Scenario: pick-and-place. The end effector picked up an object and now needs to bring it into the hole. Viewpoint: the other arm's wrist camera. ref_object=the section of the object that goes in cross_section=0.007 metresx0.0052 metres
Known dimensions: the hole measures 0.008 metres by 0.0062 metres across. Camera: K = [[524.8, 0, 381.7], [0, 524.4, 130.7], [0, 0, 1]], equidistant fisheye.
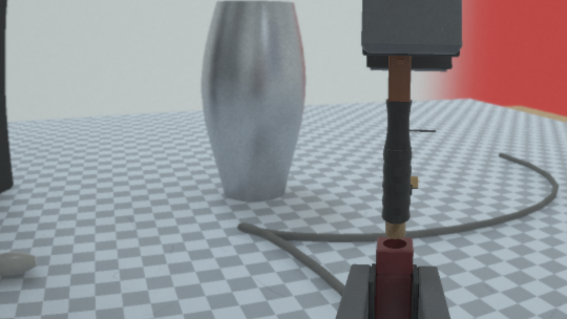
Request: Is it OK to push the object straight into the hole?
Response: Yes. It's lined up and straight, so slide it straight in.

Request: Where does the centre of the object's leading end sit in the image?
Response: (395, 234)

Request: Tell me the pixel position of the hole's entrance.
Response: (394, 243)

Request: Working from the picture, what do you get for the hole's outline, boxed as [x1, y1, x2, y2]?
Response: [382, 238, 406, 248]

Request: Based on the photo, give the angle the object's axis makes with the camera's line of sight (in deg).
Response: 72

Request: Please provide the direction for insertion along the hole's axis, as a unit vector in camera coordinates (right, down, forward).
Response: [-0.02, 0.99, 0.12]

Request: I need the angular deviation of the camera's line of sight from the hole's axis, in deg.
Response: 71

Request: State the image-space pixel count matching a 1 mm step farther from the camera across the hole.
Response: 1.3

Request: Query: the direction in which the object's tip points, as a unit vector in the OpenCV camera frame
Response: [-0.02, 0.99, 0.12]

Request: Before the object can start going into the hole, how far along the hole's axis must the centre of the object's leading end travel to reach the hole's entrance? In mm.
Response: 2.4 mm

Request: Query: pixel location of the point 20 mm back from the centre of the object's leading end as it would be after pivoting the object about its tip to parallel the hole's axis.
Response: (397, 158)
